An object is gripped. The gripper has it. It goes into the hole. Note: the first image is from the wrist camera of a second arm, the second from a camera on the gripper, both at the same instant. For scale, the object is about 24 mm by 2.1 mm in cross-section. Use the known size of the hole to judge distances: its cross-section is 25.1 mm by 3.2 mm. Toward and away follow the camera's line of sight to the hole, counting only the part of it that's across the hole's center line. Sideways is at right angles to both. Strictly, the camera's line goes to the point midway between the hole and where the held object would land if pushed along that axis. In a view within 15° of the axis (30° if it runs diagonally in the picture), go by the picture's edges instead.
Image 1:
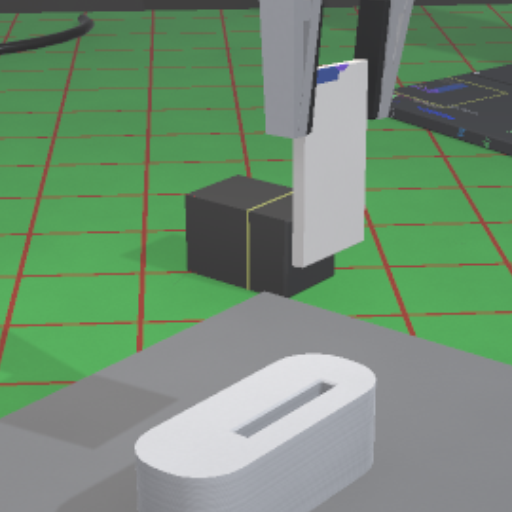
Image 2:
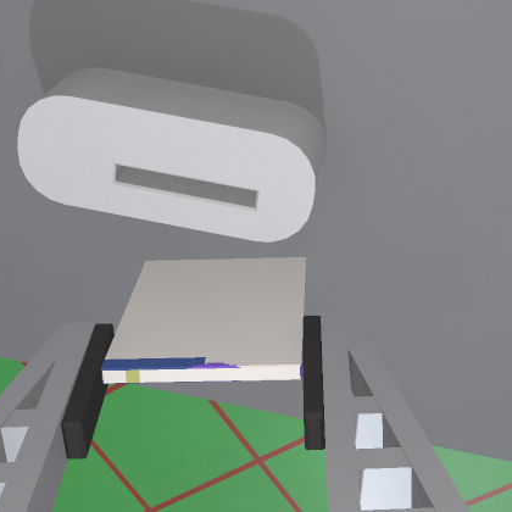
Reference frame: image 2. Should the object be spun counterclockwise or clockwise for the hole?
Clockwise
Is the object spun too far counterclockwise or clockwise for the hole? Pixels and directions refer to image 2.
Counterclockwise
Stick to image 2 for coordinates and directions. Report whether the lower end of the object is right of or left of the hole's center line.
right
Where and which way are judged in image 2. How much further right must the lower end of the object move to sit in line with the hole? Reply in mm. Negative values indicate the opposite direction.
-11.9
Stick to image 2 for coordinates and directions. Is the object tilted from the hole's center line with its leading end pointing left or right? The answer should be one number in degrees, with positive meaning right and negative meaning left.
-4
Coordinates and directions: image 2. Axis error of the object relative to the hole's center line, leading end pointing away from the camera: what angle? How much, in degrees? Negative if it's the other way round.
7
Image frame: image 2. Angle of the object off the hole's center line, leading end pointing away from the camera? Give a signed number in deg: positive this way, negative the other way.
7
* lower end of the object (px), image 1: (329, 253)
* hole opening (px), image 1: (285, 406)
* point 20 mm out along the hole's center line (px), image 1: (286, 300)
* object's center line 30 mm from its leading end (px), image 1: (332, 77)
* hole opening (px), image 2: (184, 187)
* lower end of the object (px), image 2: (226, 264)
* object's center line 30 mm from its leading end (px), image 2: (203, 366)
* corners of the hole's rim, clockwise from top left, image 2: (115, 165), (256, 192), (254, 208), (114, 182)
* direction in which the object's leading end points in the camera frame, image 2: [0.01, -0.33, 0.94]
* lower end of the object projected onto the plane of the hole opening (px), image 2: (257, 198)
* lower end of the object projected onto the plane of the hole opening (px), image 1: (327, 380)
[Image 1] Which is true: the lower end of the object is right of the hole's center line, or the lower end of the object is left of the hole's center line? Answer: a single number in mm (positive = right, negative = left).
7.2
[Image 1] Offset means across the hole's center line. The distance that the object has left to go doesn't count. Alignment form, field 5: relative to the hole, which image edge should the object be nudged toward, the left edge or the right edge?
Left edge
